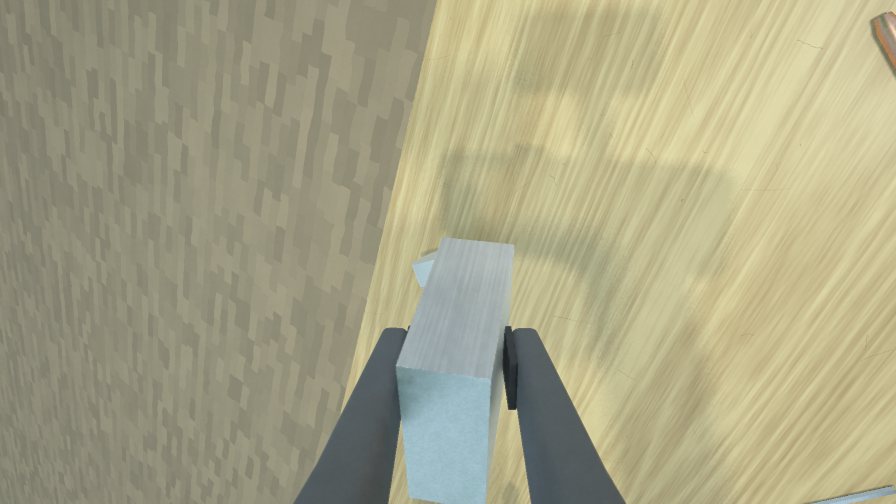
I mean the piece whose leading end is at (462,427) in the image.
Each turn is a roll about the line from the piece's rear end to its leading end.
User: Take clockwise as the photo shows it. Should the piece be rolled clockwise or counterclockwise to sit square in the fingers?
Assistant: Counterclockwise
